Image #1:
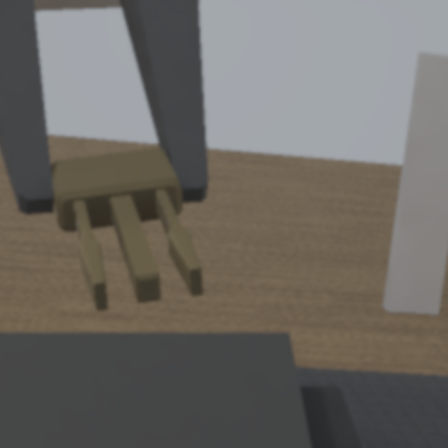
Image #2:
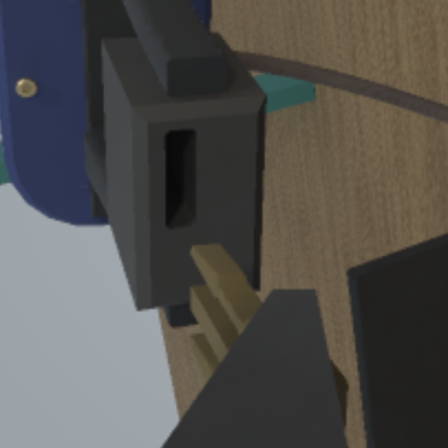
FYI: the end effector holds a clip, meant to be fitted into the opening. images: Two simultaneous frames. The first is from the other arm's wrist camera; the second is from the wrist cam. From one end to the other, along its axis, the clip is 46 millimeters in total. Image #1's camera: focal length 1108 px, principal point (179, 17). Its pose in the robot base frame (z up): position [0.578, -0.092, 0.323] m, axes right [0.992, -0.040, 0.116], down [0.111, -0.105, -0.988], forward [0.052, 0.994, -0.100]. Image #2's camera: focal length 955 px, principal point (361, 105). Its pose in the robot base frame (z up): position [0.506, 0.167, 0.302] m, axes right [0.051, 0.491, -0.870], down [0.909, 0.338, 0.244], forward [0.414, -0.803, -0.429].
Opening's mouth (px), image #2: (181, 179)
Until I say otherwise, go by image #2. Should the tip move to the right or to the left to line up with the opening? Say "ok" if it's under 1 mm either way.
Right
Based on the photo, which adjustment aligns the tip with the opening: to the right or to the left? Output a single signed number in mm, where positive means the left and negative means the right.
-3.7
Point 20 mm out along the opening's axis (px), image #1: (92, 297)
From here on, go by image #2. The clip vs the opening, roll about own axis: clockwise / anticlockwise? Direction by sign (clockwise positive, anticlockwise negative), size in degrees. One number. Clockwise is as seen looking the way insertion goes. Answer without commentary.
3.9
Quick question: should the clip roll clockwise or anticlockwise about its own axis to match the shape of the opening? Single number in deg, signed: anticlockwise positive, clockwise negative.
3.9
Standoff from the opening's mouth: 20.4 mm
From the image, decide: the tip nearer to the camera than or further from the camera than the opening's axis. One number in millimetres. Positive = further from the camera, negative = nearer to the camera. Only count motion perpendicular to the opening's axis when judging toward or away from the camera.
6.9
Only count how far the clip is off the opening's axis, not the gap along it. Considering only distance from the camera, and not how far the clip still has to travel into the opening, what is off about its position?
It is too far from the camera
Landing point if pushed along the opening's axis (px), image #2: (174, 223)
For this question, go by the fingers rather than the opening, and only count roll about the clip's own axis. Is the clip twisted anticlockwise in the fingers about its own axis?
No
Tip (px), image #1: (149, 289)
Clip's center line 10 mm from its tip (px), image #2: (222, 324)
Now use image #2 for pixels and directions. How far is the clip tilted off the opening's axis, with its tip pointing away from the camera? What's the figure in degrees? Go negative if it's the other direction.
10.0
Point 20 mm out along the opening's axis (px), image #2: (212, 245)
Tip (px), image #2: (204, 294)
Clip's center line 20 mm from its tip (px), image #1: (128, 230)
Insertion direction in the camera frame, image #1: [0.00, 0.23, -0.97]
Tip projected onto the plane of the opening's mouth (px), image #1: (144, 368)
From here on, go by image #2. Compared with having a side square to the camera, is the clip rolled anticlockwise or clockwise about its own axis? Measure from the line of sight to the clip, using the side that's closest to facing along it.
Clockwise
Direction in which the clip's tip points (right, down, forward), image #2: [-0.38, -0.21, 0.90]
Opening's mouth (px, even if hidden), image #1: (80, 376)
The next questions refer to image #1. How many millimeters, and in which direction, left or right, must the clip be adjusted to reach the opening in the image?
7.6 mm, left
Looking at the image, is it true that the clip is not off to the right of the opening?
No
